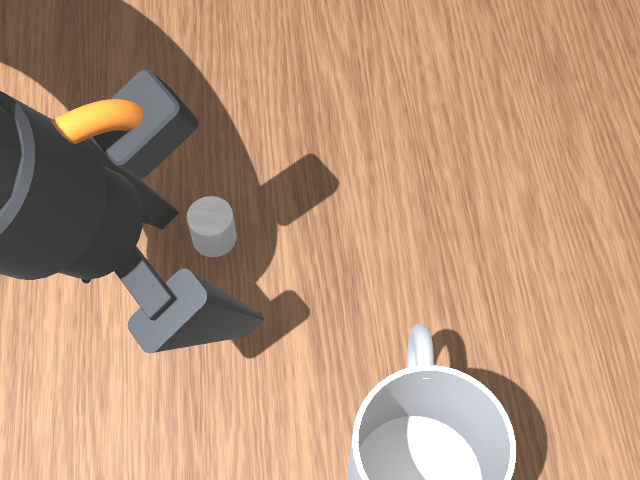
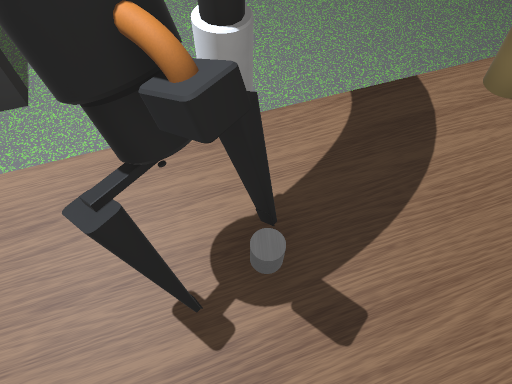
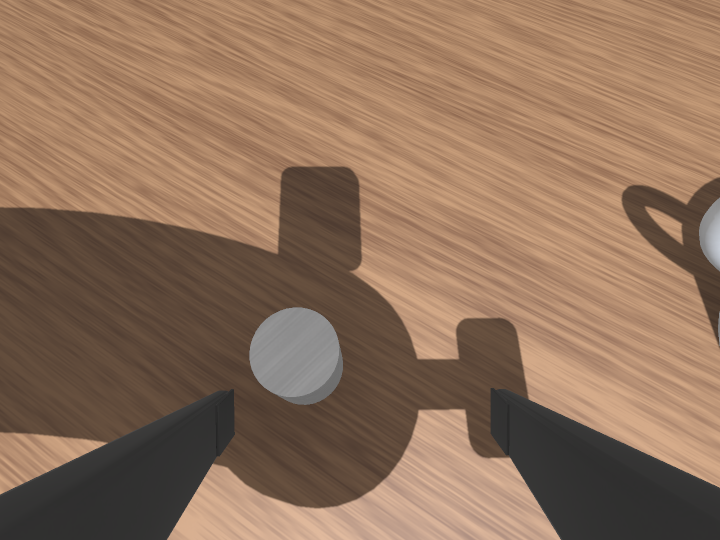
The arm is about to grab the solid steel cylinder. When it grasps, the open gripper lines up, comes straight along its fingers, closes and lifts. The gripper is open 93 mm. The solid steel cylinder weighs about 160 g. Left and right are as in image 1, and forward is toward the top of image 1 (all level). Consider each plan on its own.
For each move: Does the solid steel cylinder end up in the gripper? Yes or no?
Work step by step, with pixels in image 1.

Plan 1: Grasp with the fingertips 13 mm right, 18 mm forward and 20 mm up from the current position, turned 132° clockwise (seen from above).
Open fingertips: (157, 226) and (300, 237)
Their height above the table: 28 mm
Way in: clear.
The fingers overlap it by 5 mm from their tips.
Width at the pads: 29 mm
Once gripped, the pads press on it head-on.
Weight: about 160 g
Center of mass: (212, 227)
The pads can hold that.
Answer: Yes

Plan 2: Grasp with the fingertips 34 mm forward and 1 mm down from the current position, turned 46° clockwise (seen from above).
Open fingertips: (199, 286) and (227, 168)
Their height above the table: 8 mm
Way in: clear.
The fingers overlap it by 26 mm from their tips.
Width at the pads: 29 mm
Once gripped, the pads press on it head-on.
Weight: about 160 g
Center of mass: (212, 227)
The pads can hold that.
Answer: Yes

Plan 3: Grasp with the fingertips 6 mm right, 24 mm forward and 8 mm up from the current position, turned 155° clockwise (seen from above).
Open fingertips: (159, 203) and (281, 259)
Their height above the table: 17 mm
Way in: clear.
The fingers overlap it by 18 mm from their tips.
Width at the pads: 29 mm
Once gripped, the pads press on it head-on.
Weight: about 160 g
Center of mass: (212, 227)
The pads can hold that.
Answer: Yes
